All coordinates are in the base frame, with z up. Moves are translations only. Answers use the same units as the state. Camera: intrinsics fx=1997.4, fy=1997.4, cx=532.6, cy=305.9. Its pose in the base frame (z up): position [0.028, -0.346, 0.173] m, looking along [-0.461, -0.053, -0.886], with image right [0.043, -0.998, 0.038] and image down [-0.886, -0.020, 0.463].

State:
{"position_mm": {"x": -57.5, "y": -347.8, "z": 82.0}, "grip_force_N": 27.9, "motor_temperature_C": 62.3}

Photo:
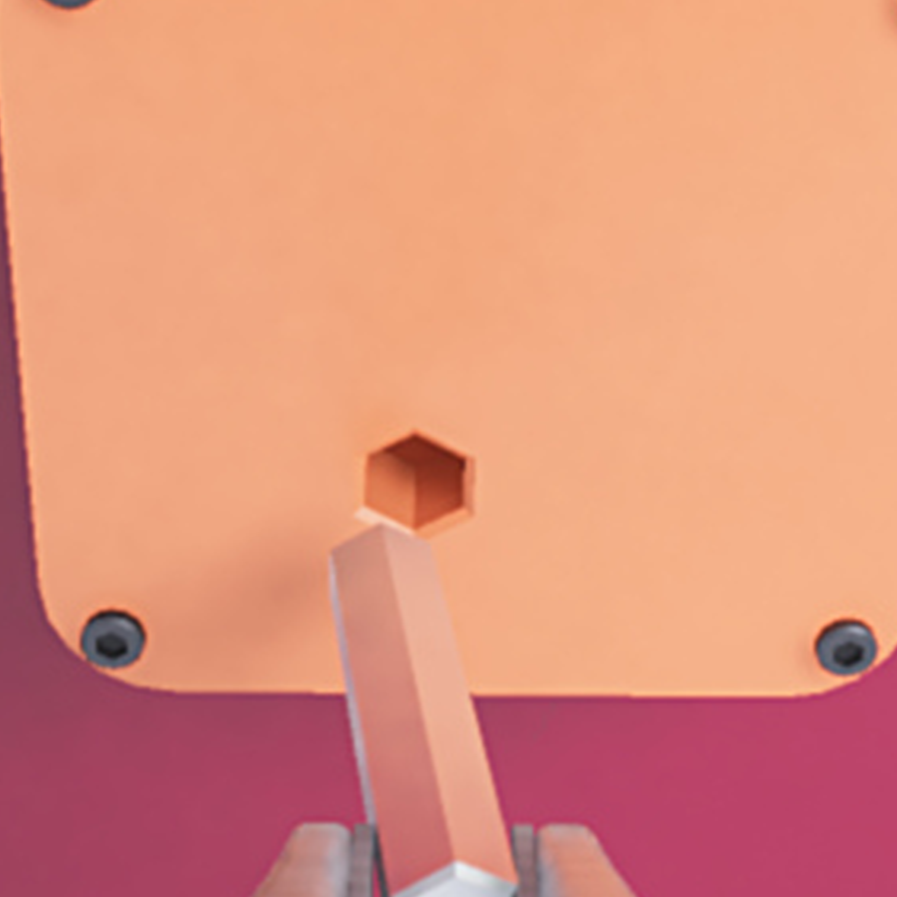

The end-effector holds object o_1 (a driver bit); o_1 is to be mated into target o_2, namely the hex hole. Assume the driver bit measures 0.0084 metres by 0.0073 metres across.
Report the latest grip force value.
27.9 N
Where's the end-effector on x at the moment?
-57.5 mm
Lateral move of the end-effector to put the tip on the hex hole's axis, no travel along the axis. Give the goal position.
{"x": -55.9, "y": -350.2, "z": 82.0}
